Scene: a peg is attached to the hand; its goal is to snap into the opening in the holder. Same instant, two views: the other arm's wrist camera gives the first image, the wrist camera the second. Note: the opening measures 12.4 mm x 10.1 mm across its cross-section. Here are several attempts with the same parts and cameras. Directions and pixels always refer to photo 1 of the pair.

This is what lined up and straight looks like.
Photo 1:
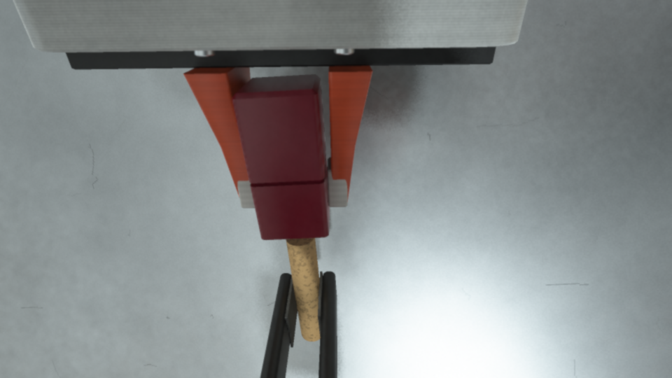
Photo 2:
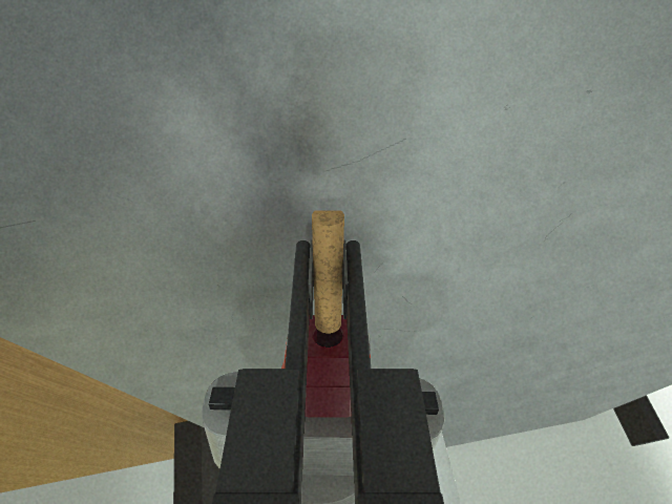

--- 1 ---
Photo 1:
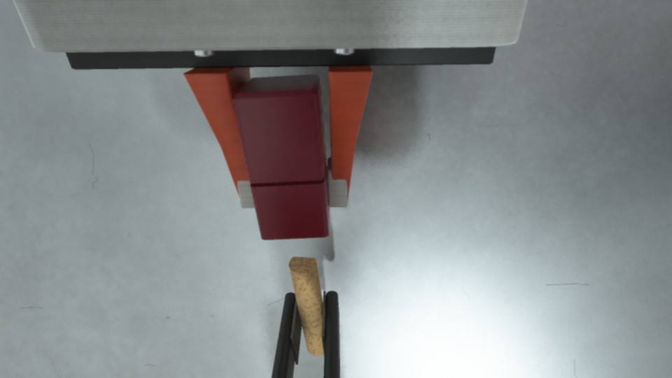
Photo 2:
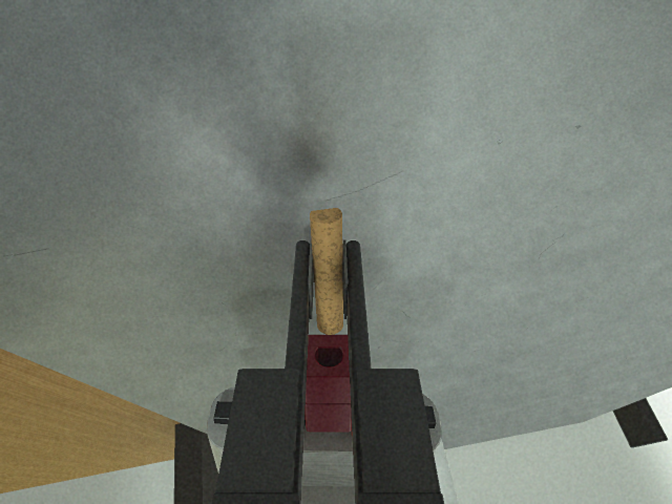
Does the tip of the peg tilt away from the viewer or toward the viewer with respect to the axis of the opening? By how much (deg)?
2° toward

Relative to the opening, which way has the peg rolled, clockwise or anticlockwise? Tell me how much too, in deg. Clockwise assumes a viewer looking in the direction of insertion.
11° anticlockwise

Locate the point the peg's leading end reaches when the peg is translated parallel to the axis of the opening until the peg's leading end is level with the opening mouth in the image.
[296, 220]

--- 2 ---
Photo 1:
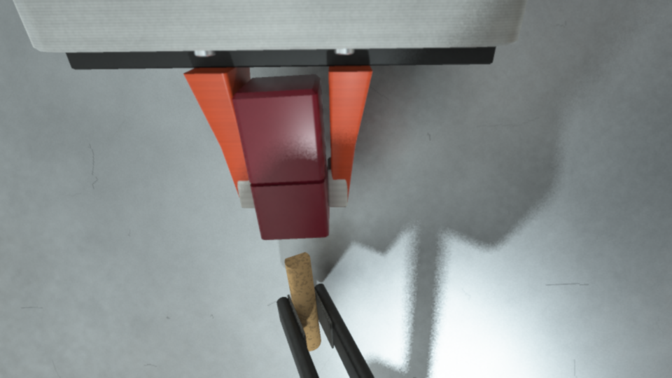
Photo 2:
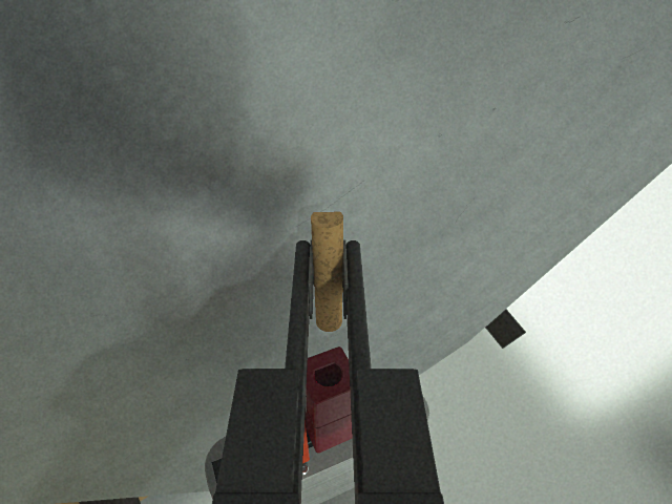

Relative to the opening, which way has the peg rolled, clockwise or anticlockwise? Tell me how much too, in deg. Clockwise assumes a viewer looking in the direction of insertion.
24° clockwise

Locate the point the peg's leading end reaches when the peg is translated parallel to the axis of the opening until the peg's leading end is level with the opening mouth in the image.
[290, 208]
